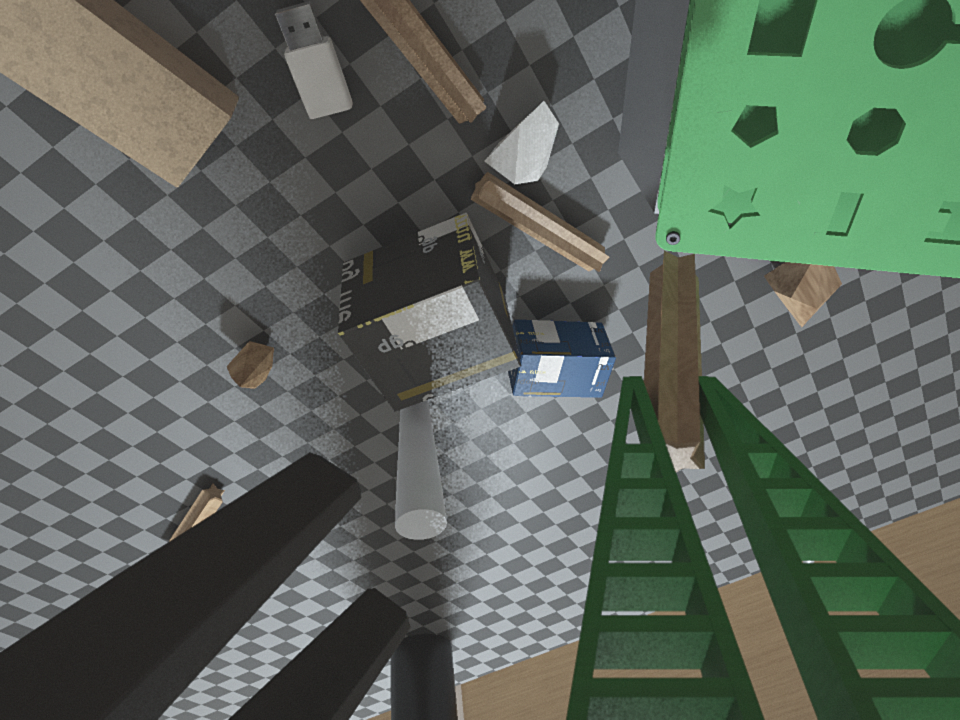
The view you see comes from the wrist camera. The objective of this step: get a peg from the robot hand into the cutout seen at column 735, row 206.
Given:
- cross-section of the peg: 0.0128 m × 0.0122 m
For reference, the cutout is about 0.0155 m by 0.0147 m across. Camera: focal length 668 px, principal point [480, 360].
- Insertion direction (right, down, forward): [0.22, -0.66, 0.72]

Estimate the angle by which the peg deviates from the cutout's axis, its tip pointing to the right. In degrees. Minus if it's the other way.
-0.1
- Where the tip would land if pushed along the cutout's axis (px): [676, 201]
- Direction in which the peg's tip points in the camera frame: [0.22, -0.66, 0.72]
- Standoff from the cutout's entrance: 36.3 mm

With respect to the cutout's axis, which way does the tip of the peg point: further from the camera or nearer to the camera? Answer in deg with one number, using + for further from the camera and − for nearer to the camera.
0.4
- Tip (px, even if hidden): [675, 267]
